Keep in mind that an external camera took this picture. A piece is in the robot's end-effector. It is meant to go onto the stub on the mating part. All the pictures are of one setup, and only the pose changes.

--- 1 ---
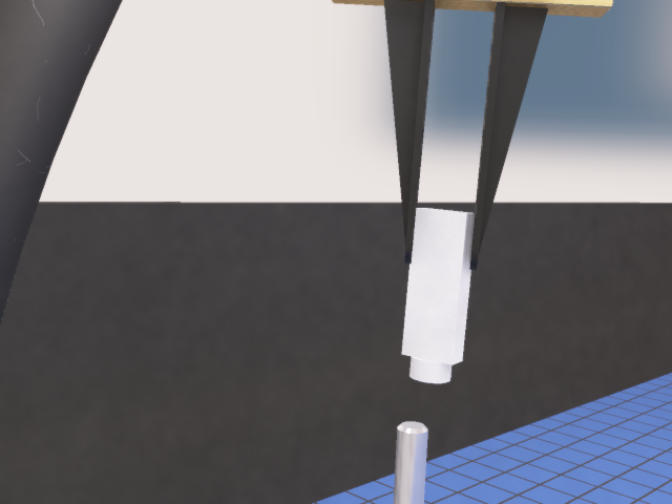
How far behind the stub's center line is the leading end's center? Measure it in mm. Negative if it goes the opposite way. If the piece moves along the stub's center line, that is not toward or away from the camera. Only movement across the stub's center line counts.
7.5
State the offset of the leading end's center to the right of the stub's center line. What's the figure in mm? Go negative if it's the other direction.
6.9
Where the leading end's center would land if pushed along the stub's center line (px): (427, 421)

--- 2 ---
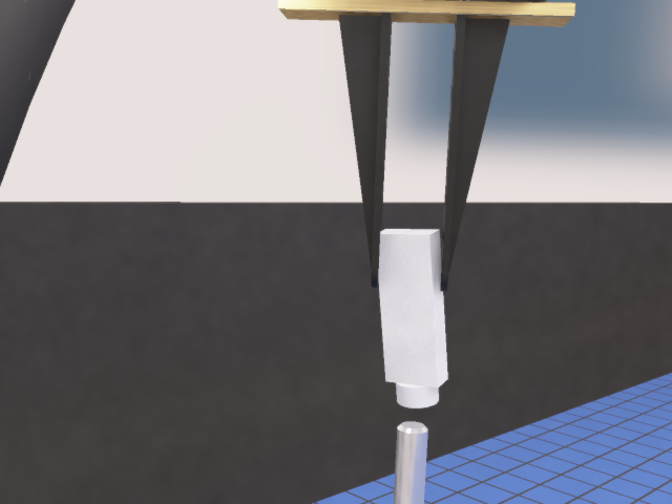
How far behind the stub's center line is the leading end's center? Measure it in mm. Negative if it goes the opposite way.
-2.6
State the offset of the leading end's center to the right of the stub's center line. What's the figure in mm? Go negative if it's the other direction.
1.8
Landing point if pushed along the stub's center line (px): (416, 427)

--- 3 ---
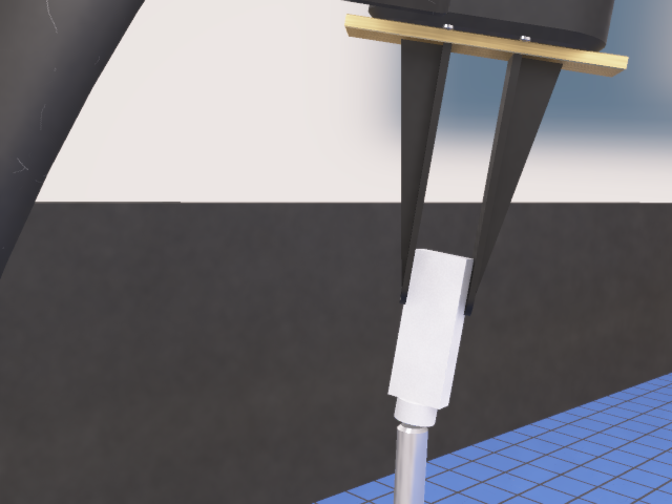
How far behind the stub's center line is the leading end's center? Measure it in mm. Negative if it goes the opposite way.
2.3
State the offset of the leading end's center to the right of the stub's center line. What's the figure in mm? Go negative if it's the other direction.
0.6
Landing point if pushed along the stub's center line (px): (414, 423)

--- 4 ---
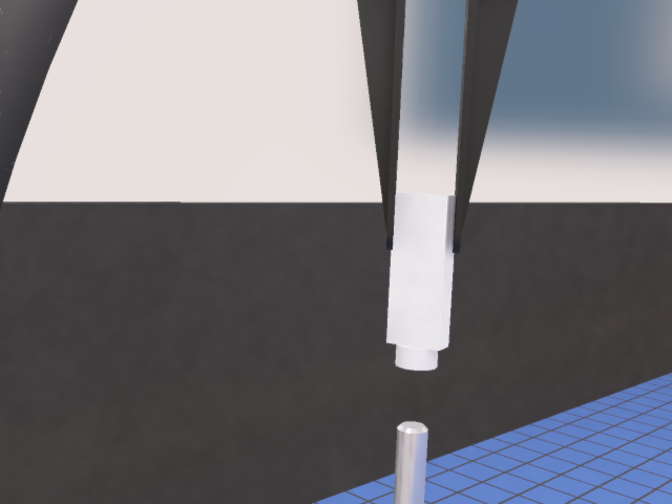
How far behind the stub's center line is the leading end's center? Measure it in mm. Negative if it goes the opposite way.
0.0
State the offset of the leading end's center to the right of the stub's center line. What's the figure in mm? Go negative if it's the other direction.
0.0
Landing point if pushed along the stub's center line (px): (412, 425)

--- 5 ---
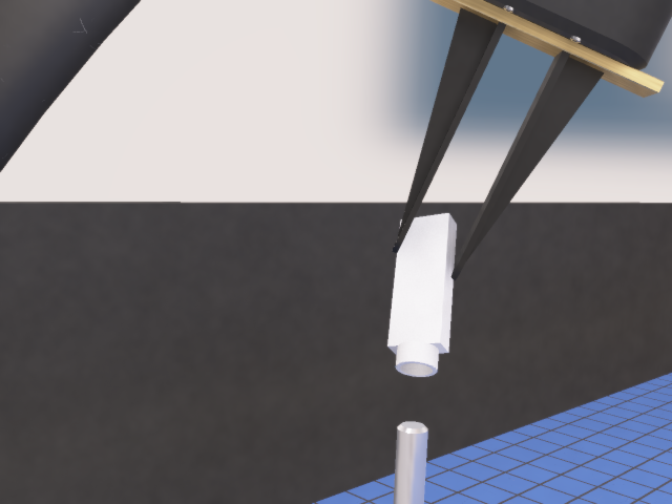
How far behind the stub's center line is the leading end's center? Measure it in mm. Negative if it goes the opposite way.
-2.6
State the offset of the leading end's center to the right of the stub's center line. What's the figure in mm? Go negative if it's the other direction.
0.2
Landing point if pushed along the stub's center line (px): (413, 426)

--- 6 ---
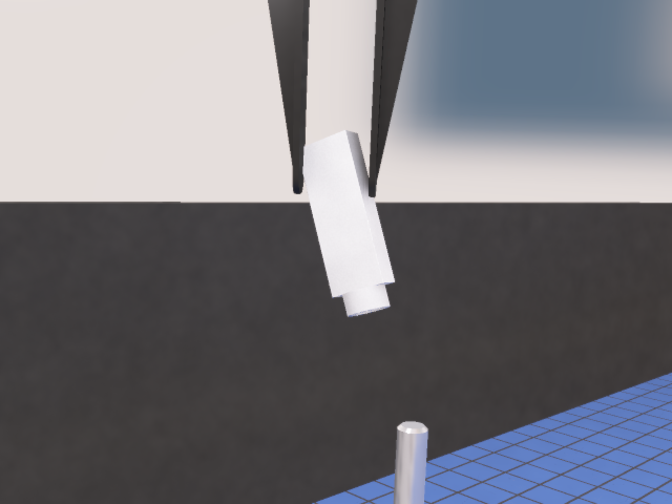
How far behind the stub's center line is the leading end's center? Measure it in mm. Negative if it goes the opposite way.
-17.9
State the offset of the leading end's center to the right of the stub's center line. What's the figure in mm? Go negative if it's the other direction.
-23.2
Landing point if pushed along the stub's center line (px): (362, 433)

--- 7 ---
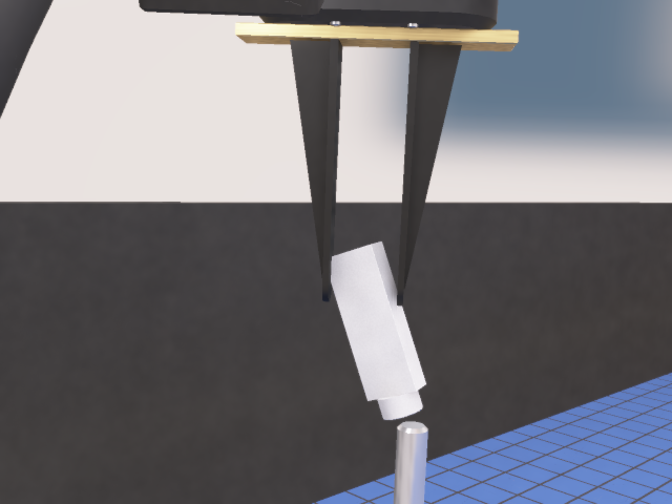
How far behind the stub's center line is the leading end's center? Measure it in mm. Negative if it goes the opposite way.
-1.2
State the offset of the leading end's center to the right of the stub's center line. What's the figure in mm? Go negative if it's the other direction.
-4.9
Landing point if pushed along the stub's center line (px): (402, 425)

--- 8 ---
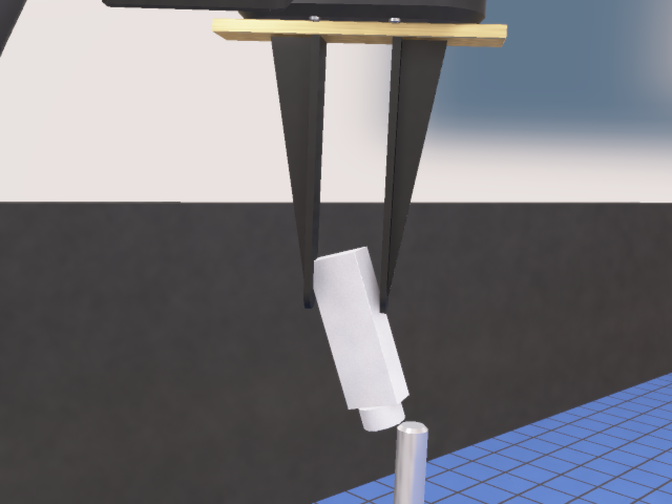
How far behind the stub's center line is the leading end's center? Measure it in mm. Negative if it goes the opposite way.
-12.9
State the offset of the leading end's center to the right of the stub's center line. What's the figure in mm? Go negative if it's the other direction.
-13.4
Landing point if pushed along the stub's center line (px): (384, 431)
